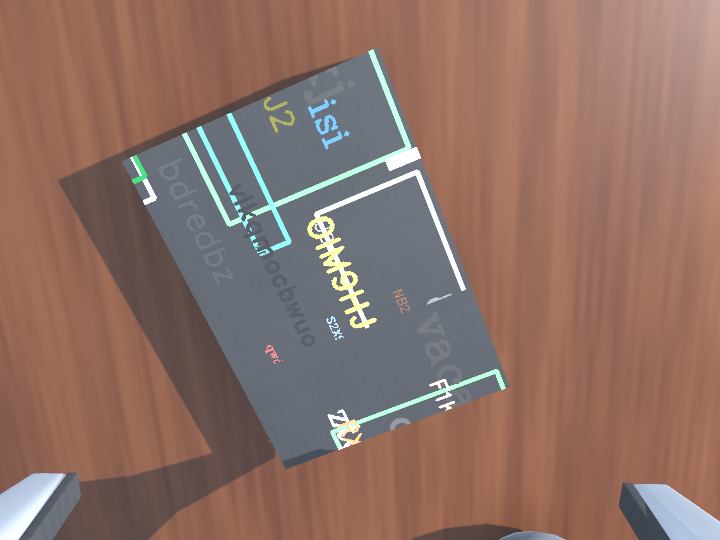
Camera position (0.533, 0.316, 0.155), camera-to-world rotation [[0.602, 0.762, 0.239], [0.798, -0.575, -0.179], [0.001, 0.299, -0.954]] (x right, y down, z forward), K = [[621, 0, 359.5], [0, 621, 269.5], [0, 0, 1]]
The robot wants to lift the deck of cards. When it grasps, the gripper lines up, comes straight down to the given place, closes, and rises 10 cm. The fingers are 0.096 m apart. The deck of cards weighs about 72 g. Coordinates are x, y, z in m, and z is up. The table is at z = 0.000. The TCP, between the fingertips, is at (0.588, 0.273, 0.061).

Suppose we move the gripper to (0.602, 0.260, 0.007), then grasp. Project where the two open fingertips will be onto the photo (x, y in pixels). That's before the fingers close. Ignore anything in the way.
(167, 417) and (522, 424)

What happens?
It slips out as the fingers close.

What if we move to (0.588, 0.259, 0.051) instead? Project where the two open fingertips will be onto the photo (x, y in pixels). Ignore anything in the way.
(49, 485) and (533, 494)

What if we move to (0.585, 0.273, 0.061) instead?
(66, 470) and (609, 479)
